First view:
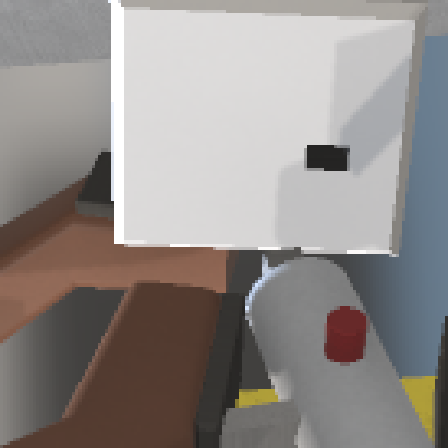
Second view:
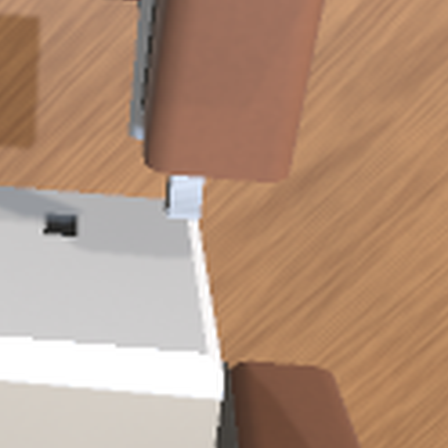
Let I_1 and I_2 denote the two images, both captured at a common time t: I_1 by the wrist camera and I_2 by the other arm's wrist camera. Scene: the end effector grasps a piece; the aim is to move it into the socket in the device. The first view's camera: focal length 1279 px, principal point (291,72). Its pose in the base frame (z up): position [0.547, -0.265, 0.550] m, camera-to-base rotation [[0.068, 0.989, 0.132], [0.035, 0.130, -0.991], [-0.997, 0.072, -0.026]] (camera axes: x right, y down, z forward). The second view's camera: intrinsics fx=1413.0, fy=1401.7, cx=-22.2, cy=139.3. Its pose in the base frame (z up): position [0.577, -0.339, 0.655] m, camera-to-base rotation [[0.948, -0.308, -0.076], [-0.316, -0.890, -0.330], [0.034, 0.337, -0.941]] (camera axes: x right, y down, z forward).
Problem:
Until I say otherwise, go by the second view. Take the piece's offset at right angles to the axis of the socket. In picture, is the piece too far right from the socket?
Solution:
Yes
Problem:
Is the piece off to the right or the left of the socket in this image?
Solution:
The right
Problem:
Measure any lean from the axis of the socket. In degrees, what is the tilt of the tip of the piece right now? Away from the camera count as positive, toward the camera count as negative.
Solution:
-15°
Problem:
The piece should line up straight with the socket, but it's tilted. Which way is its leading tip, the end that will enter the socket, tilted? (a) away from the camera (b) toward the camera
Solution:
b
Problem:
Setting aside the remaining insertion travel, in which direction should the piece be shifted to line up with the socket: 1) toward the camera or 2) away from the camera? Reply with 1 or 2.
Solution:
2
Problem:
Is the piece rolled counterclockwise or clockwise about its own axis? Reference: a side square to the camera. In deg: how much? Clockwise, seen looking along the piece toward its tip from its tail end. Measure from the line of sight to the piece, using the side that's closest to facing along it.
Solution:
Hard to tell from this view: somewhere between 21° clockwise and 15° counterclockwise. I'd look again from closer, or from another side.
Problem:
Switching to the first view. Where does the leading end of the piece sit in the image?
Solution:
(280,259)
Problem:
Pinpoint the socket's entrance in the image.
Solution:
(327,158)
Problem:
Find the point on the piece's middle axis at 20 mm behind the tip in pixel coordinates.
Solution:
(343,400)
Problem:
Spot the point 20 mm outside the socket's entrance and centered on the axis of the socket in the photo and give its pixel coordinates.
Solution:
(335,288)
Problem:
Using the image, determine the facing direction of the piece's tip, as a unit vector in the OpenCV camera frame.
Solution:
[-0.28, -0.48, 0.83]
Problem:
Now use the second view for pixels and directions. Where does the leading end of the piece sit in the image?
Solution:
(181,215)
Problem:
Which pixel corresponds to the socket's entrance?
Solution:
(61,224)
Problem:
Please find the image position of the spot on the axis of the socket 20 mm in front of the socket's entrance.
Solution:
(81,3)
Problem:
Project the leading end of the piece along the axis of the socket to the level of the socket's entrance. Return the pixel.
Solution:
(176,255)
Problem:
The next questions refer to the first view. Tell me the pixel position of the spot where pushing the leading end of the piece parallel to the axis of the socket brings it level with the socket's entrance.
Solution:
(280,236)
